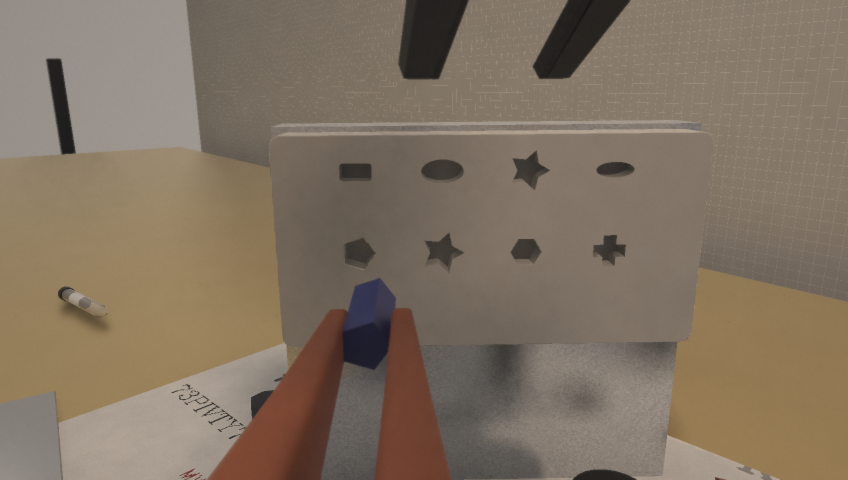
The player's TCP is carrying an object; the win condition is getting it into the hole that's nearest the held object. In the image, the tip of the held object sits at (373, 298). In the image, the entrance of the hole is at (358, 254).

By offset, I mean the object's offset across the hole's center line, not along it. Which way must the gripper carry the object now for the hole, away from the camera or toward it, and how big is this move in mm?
Away from the camera, 6.1 mm.
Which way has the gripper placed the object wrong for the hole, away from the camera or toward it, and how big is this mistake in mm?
Toward the camera, 6.1 mm.
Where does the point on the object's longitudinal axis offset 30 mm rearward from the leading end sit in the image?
(365, 342)
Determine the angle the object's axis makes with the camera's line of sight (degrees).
20°
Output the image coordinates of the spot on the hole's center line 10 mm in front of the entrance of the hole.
(356, 261)
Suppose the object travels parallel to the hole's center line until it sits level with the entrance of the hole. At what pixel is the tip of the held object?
(382, 244)
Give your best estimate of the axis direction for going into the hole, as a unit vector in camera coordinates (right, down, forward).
[-0.02, -0.25, 0.97]
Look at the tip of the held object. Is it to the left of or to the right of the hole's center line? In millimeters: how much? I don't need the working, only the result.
right, 8.1 mm
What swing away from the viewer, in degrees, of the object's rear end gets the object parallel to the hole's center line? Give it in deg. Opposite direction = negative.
0
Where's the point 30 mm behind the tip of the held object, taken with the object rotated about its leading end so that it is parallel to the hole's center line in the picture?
(365, 342)
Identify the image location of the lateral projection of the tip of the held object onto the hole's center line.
(340, 311)
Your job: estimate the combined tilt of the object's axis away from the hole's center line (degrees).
0°
